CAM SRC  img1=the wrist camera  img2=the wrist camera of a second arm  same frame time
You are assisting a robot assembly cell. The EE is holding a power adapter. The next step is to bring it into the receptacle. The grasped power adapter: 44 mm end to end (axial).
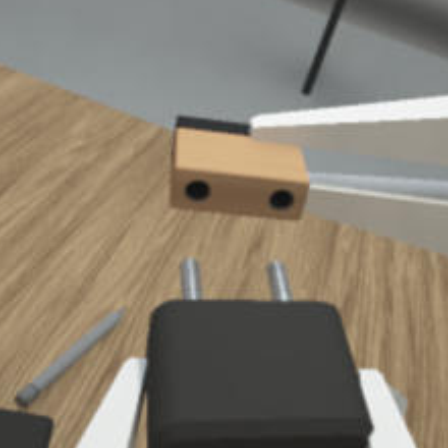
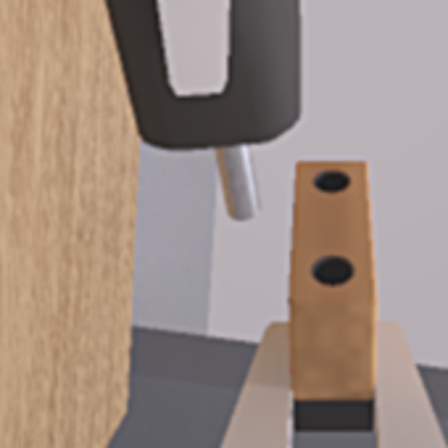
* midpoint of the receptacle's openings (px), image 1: [239, 195]
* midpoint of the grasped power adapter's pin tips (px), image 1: [232, 265]
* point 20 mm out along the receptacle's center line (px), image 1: [246, 254]
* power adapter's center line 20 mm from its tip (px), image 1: [244, 341]
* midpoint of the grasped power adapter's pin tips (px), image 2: [247, 163]
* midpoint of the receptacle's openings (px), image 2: [332, 222]
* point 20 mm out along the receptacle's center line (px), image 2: [331, 101]
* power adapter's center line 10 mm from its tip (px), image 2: [237, 103]
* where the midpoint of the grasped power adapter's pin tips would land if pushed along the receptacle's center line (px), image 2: [251, 222]
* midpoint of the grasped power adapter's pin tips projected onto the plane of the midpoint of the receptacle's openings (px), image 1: [230, 235]
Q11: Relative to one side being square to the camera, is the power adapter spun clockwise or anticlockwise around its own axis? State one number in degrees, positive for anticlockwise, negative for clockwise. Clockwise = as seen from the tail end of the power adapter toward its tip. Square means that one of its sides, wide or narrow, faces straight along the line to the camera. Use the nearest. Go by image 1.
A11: -15
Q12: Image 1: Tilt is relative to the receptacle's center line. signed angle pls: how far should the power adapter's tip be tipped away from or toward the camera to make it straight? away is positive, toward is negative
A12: +6°
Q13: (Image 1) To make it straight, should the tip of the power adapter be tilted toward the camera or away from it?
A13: The tip should be tilted 6° away from the camera.
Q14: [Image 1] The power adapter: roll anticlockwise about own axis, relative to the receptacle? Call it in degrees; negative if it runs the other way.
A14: +2
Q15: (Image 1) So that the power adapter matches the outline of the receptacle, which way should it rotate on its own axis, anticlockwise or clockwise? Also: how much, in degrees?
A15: 2° clockwise
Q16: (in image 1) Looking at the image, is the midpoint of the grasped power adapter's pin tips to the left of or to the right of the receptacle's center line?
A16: left
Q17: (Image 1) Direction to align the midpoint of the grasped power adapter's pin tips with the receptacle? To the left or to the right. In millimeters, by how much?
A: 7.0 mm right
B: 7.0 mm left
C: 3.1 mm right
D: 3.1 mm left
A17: C
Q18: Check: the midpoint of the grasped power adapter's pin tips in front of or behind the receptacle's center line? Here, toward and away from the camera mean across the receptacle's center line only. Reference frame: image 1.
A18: behind
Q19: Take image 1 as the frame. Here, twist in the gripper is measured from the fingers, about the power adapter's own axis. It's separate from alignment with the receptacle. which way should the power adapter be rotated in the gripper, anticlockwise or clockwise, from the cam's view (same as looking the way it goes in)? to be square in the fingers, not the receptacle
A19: anticlockwise
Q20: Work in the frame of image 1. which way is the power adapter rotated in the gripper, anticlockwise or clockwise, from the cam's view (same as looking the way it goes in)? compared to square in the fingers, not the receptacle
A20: clockwise
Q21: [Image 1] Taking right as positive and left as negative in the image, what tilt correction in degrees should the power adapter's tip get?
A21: 3°
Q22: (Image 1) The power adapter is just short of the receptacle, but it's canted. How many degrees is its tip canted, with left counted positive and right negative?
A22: +3°
